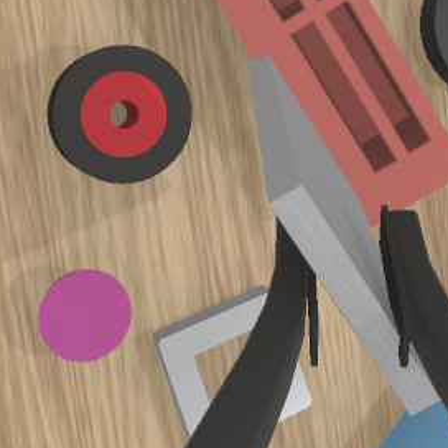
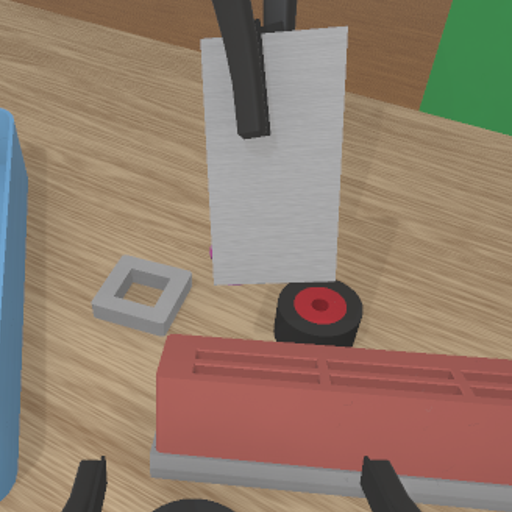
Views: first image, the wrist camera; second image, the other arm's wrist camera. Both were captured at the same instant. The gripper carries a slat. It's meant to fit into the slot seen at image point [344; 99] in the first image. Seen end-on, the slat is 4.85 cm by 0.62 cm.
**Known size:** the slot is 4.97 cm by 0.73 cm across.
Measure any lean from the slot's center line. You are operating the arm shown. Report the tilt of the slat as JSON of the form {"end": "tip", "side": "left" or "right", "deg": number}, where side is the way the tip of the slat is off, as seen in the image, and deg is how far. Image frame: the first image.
{"end": "tip", "side": "left", "deg": 3}
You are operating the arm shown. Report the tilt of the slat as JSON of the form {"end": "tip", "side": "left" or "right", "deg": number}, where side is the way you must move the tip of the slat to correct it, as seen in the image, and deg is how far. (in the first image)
{"end": "tip", "side": "right", "deg": 3}
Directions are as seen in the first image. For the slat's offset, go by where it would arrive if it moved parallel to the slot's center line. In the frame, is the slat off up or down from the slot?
down
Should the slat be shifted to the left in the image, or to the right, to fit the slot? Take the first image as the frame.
It should be shifted to the right.
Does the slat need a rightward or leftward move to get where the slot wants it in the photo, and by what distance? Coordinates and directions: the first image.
Rightward, 14 mm
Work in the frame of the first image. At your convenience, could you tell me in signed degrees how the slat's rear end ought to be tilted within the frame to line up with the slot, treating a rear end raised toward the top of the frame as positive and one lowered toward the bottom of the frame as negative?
+6°
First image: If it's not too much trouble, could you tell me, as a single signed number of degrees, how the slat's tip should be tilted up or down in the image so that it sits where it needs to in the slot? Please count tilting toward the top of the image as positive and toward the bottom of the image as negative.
-6°
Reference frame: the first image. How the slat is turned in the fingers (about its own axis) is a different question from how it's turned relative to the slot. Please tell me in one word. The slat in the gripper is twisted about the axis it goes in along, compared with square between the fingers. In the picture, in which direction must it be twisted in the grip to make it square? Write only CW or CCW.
CW
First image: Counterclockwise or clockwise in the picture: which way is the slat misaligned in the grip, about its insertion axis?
counterclockwise
